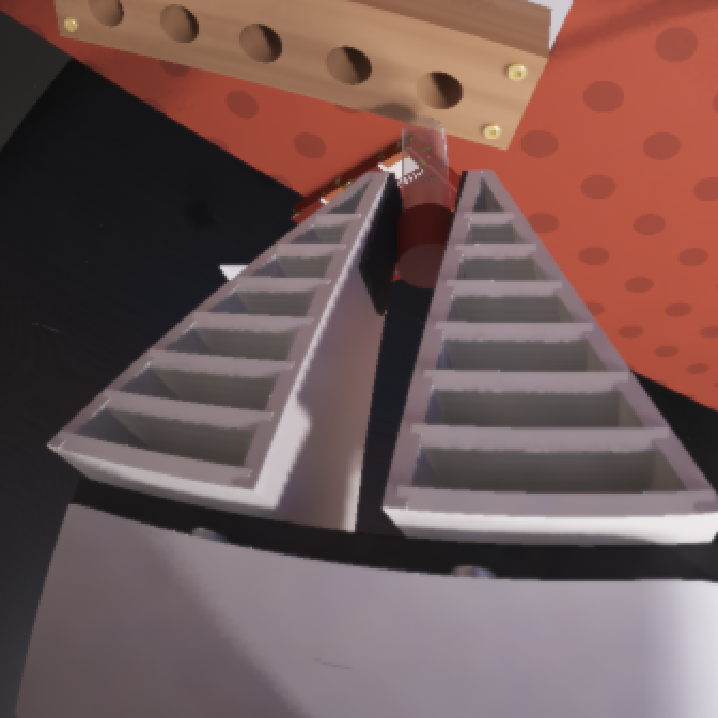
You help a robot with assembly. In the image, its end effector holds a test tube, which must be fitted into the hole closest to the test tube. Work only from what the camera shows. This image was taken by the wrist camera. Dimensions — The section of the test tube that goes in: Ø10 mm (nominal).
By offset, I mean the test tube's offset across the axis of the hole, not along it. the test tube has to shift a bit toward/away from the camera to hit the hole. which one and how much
toward, 5.3 mm
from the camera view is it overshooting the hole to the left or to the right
to the left
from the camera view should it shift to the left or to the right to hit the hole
to the right
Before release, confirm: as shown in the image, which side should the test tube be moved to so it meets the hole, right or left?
Right
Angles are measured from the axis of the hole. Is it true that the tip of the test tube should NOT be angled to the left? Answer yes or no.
yes
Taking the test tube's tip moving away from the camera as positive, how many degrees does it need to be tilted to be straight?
-9°
